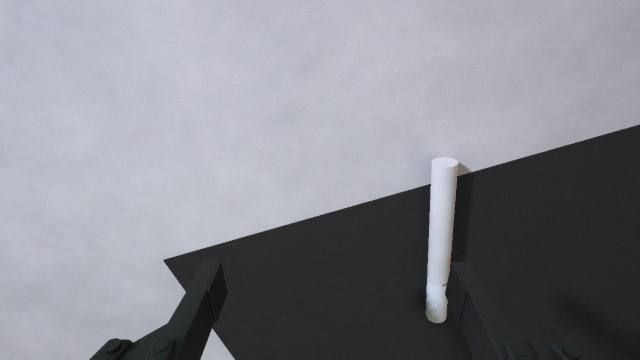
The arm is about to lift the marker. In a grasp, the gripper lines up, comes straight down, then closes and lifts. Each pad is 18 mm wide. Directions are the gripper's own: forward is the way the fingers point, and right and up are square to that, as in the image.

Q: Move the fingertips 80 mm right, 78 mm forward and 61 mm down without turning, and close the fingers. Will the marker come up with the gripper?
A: No.

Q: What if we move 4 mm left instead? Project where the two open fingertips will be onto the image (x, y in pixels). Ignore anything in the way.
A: [216, 277] and [439, 278]

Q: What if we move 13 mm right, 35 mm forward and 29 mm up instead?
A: [262, 181] and [462, 180]
